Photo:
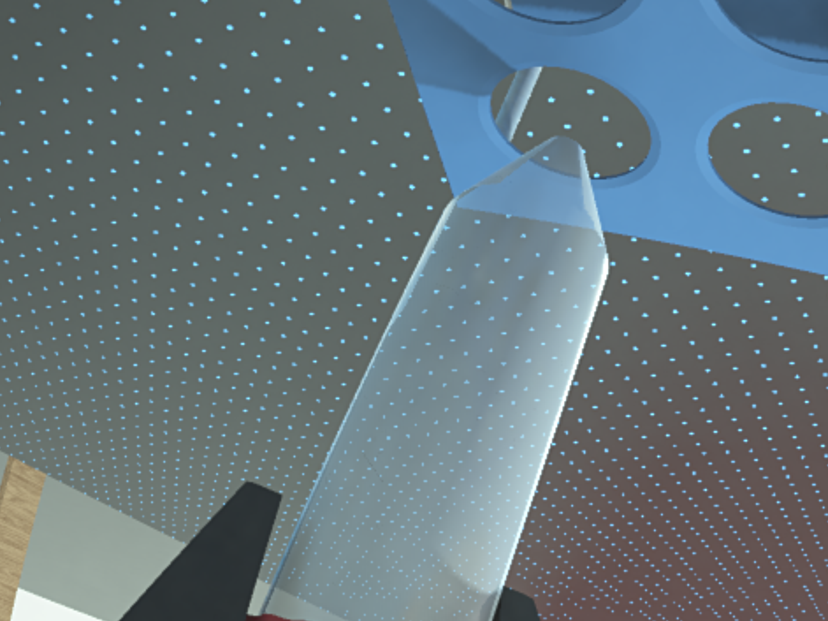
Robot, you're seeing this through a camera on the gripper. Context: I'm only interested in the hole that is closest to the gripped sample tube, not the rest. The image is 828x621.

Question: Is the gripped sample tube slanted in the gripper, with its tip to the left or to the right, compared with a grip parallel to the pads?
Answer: right

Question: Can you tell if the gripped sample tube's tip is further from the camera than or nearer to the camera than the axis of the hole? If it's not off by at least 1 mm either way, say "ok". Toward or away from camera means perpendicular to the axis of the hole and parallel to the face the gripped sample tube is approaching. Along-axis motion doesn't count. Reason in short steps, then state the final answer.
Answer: Tip at (564, 151), hole at (568, 129)
Gap along the axis ≈ 9.2 mm
Pushed straight in, it lands at (578, 114)
Its miss has a component of 16.9 px nearer to the camera
Scale that way ≈ 3.35 px/mm
Offset = 16.9 / 3.35 = 5.0 mm
Final answer: nearer

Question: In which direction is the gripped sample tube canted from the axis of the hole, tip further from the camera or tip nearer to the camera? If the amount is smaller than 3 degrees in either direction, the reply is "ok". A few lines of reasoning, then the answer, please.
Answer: Tip at (564, 151)
50 mm back along its center line: (475, 365)
If it were straight, that would be at (473, 394)
The difference has a component of 22.7 px nearer to the camera
At about 2.6 px/mm, that's 22.7 / 2.6 = 8.7 mm
Its back end leans asin(8.7 / 50) = 10° that way, so its tip points further from the camera
Final answer: further

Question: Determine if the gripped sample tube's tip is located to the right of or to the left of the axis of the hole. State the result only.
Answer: right
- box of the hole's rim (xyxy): [488, 69, 649, 182]
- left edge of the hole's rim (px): (488, 100)
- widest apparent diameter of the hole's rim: 168 px
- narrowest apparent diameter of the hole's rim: 103 px
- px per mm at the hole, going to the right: 5.4
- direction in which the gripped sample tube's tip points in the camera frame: [0.27, -0.84, 0.47]
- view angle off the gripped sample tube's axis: 43 degrees
